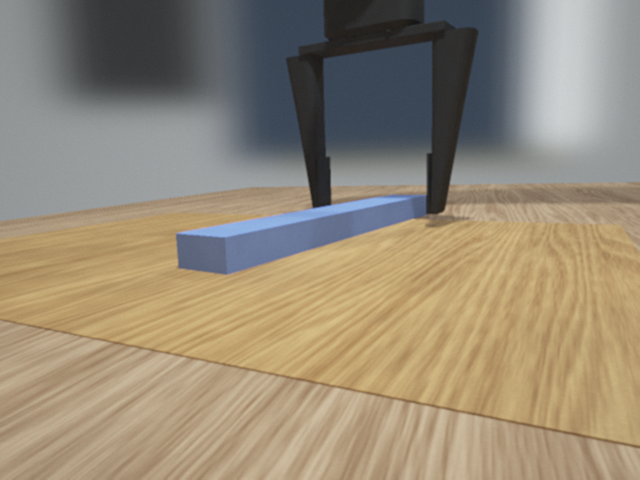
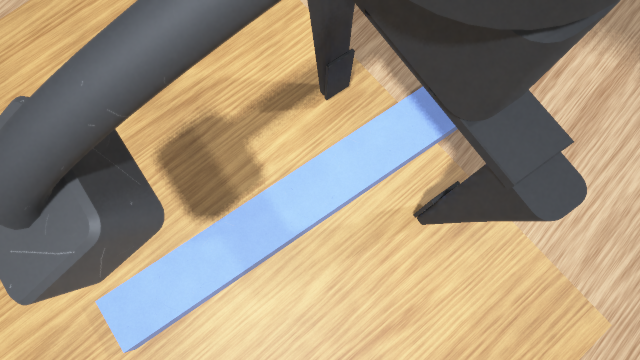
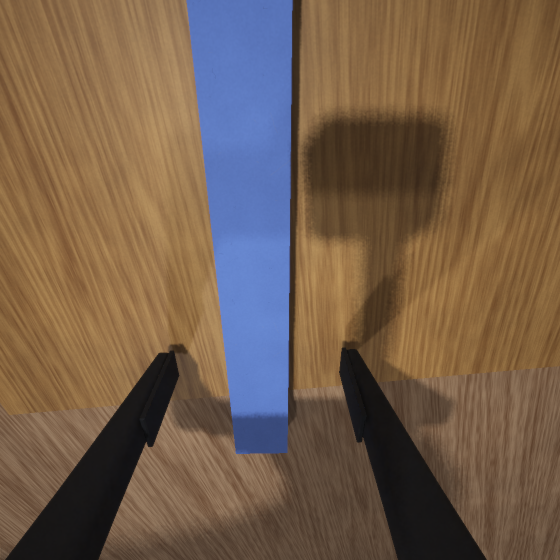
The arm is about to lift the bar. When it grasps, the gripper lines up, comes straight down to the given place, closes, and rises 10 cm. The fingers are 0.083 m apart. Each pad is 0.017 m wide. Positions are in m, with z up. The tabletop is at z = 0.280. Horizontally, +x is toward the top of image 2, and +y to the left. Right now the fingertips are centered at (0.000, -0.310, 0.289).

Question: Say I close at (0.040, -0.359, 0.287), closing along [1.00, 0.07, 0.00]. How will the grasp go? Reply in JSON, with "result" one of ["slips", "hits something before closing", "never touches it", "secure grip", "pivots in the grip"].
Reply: {"result": "slips"}
